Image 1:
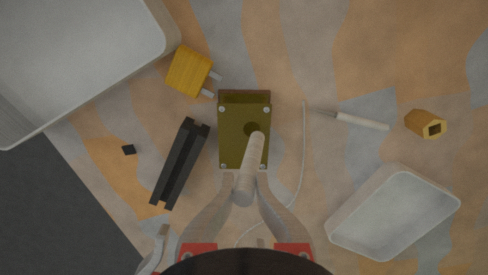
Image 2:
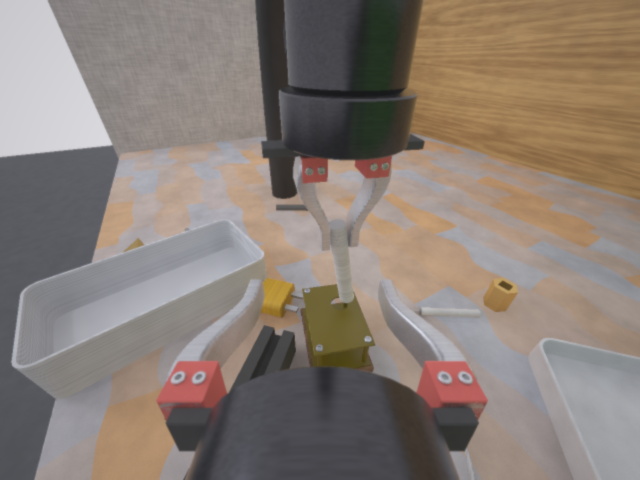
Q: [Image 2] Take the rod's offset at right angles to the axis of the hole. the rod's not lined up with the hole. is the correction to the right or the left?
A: to the left

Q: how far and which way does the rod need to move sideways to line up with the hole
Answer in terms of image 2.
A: 7 mm left

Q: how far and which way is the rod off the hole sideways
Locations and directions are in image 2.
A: 7 mm right

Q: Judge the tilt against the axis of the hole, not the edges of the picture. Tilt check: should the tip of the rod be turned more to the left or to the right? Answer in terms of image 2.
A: left

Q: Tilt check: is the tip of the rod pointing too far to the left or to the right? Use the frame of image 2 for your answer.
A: right

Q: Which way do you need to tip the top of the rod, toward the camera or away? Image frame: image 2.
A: away

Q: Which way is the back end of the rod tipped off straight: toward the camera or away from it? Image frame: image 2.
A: The back end is tipped toward the camera.

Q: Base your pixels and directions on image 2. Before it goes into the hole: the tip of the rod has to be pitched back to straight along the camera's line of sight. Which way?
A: Toward the lens
